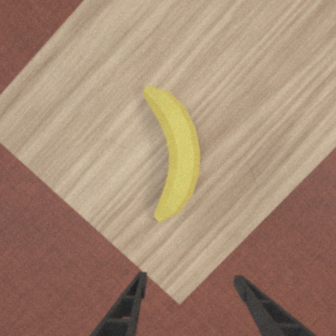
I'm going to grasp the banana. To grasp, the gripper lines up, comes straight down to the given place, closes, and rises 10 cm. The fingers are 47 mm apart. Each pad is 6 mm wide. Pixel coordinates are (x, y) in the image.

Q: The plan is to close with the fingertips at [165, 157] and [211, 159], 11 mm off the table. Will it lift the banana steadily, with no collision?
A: Yes.
